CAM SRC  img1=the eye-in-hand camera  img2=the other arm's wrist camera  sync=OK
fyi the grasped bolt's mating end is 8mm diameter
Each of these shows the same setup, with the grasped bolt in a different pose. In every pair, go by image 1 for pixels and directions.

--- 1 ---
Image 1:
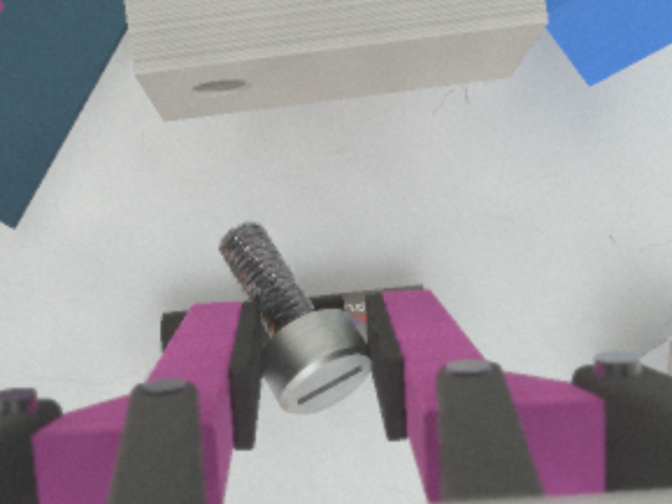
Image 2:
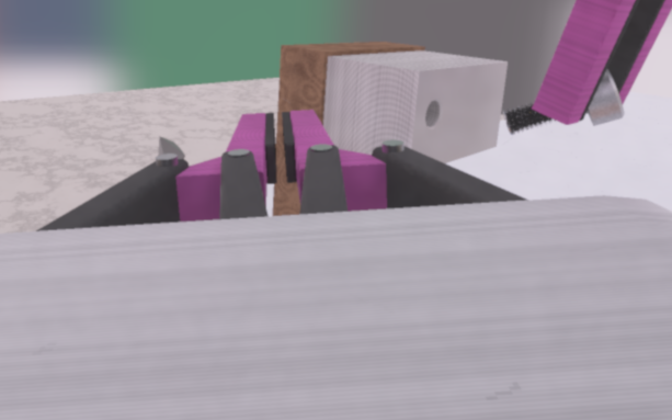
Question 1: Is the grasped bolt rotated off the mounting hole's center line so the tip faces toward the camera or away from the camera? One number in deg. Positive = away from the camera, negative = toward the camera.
29

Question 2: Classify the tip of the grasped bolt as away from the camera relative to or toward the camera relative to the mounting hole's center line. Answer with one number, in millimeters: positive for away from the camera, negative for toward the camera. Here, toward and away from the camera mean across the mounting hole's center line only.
-2.0

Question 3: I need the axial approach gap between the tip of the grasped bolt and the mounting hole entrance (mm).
24.0 mm

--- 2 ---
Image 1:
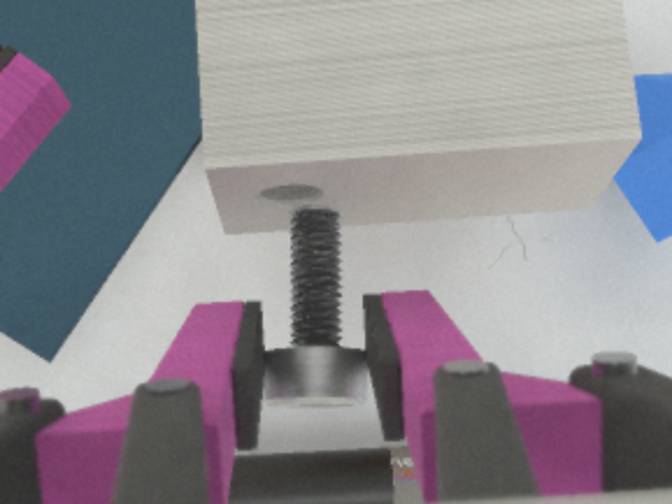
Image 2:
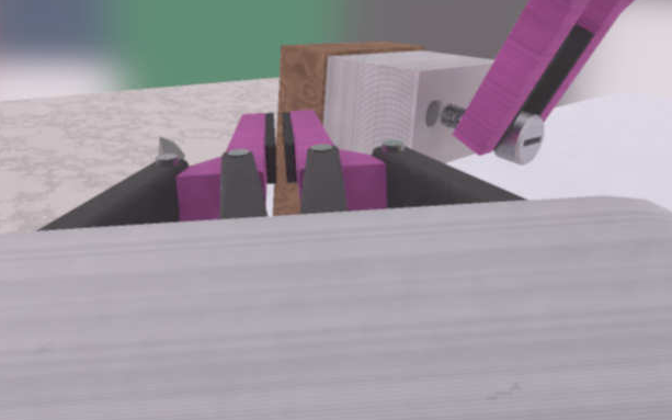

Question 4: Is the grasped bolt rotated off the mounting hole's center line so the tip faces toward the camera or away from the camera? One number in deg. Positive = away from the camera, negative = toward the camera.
-4

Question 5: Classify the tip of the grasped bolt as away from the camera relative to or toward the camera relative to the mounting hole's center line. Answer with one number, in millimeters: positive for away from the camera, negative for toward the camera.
-0.1

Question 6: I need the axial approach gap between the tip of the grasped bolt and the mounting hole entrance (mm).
2.6 mm

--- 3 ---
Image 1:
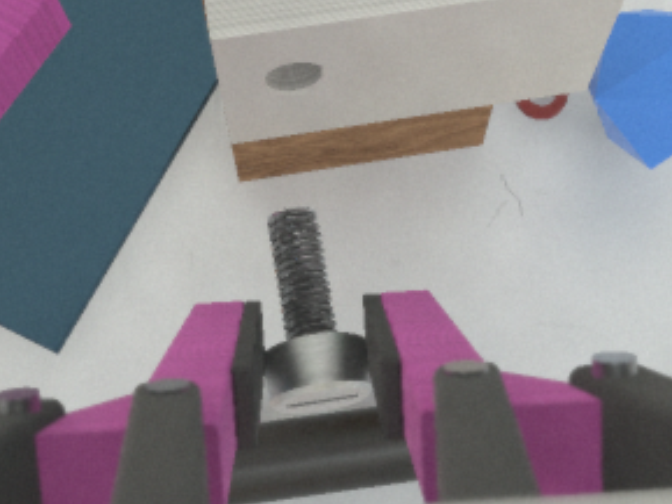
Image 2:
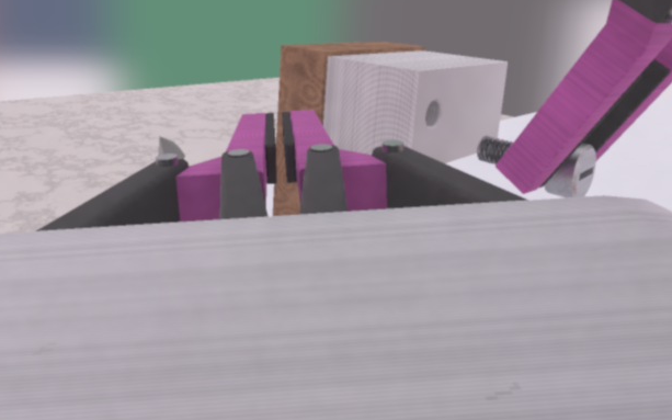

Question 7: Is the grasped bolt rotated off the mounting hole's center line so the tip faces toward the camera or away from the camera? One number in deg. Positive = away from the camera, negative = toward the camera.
0

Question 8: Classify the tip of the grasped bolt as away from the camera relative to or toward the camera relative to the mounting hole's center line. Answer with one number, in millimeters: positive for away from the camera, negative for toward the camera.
6.0

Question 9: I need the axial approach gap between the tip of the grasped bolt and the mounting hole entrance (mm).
19.5 mm

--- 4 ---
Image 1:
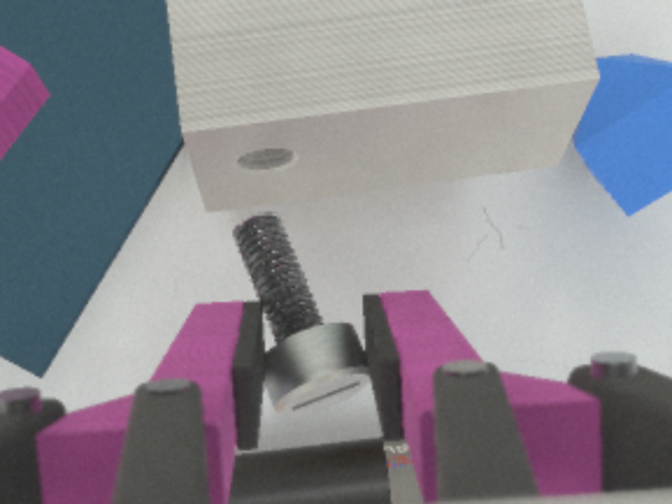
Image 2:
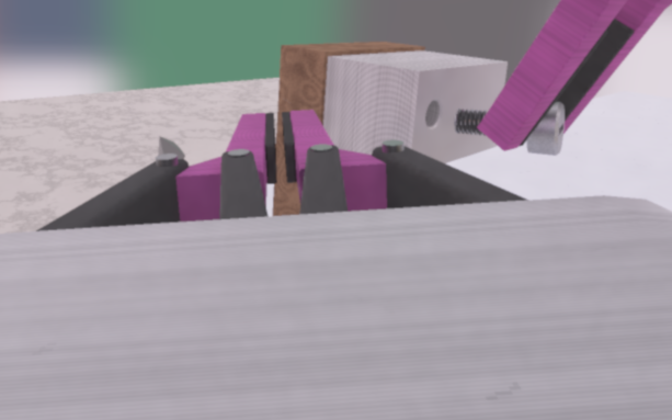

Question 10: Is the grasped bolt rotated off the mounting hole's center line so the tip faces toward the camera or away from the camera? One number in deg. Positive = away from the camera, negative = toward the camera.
5

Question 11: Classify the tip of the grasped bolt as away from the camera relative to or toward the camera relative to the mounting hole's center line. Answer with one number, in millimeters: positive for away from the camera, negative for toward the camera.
-0.1

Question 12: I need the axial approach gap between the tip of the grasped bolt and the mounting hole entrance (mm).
10.0 mm

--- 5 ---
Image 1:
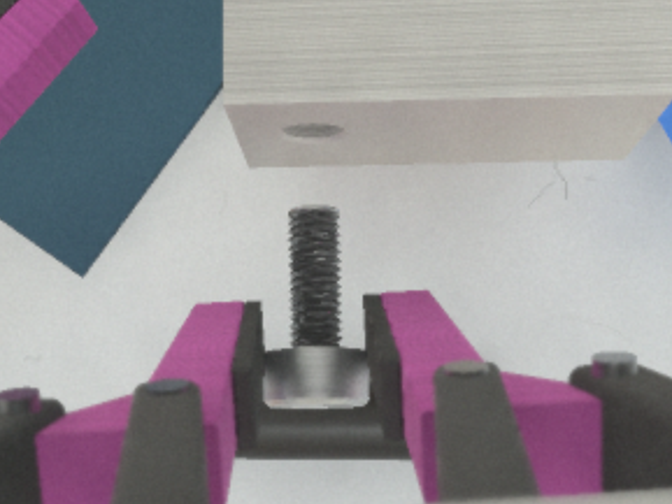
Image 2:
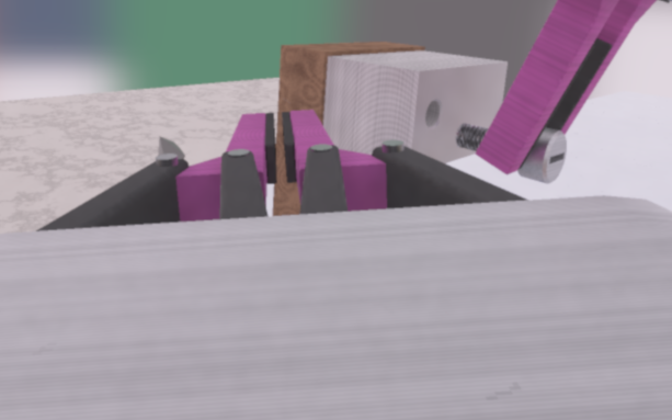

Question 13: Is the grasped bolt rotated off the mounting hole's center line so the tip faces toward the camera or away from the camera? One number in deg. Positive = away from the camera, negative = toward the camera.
0

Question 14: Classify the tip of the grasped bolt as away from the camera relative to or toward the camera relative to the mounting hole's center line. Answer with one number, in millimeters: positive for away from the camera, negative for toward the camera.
4.6

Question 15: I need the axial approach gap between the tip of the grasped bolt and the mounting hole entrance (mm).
10.5 mm
